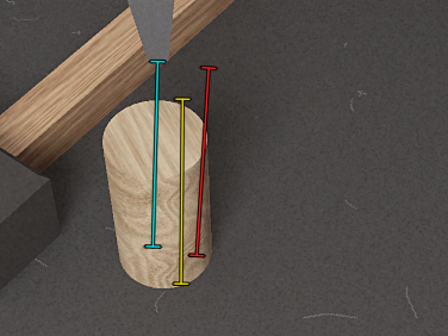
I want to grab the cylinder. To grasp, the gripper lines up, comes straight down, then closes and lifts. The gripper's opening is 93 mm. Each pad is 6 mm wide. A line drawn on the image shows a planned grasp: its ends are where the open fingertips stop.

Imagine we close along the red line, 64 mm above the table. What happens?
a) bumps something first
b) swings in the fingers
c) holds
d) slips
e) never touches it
d
